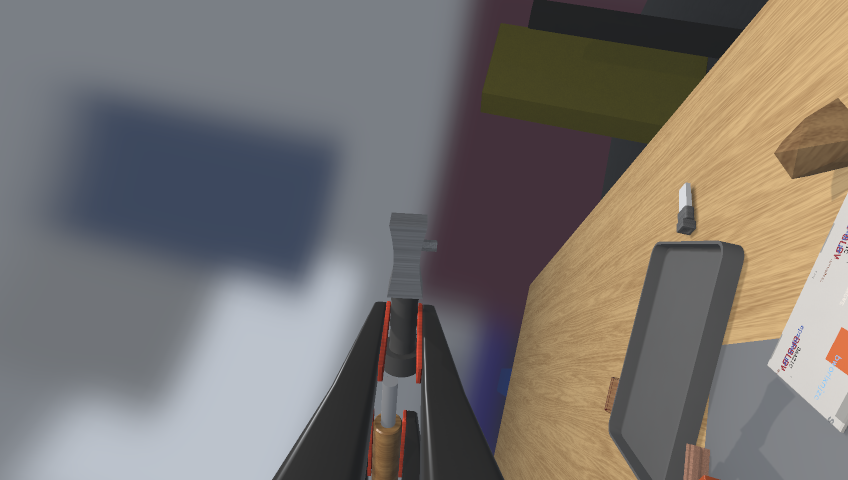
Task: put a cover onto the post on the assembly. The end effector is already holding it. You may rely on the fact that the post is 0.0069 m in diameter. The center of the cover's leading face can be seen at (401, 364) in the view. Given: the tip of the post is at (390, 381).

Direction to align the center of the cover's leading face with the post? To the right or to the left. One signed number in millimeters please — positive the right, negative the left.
-4
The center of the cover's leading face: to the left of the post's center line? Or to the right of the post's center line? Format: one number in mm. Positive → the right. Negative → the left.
+4
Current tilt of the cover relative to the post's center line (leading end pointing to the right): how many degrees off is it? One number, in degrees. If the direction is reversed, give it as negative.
+1
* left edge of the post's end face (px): (382, 380)
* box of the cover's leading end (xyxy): [381, 351, 421, 377]
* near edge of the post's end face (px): (390, 386)
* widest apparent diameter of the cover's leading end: 39 px
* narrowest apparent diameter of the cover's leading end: 26 px
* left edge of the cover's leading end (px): (381, 363)
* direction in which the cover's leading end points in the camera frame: [-0.07, 0.91, 0.42]
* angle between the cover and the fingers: 91 deg
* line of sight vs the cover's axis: 50 deg
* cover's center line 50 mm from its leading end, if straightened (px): (408, 262)
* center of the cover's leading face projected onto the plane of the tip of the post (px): (400, 381)
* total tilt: 1 deg
